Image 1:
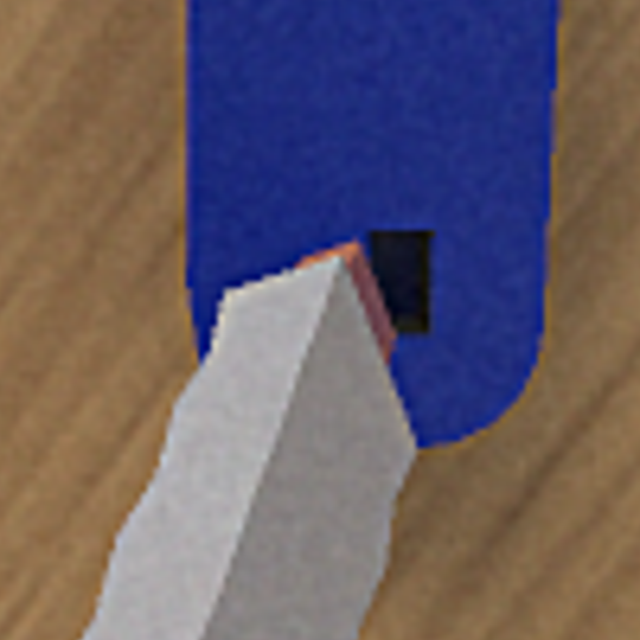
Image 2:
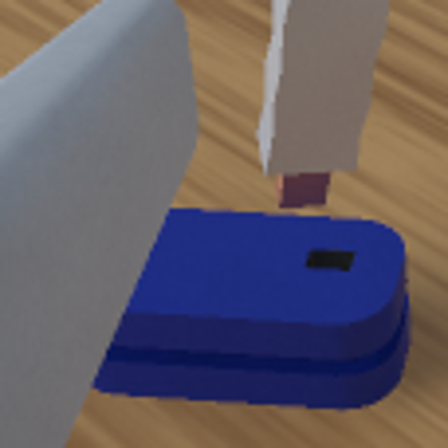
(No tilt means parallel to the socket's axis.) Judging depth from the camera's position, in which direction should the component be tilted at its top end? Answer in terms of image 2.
Away from the camera's position

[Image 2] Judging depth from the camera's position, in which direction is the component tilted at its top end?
Toward the camera's position

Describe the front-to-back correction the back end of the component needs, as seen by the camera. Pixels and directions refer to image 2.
Leaning away from the camera

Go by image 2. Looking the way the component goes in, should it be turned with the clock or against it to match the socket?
With it

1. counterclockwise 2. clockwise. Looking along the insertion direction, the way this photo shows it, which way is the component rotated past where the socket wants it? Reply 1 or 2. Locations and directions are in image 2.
1

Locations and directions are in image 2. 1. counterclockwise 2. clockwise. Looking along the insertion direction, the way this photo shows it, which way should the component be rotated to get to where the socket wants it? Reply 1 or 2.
2

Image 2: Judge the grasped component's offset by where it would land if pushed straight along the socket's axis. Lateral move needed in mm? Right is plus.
3.4 mm

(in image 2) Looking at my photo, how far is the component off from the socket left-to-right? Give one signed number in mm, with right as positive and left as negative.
-3.4 mm

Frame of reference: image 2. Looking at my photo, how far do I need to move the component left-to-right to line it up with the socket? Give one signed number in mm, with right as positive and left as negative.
+3.4 mm

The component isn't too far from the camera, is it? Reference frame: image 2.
No, it isn't.

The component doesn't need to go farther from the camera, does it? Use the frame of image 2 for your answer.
Yes, it does.

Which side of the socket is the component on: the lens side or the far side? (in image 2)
the lens side

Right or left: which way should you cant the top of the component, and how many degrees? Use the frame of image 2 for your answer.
Left, 10 degrees

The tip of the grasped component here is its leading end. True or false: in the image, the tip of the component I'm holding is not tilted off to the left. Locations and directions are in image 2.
False

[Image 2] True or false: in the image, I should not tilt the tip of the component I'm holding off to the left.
True
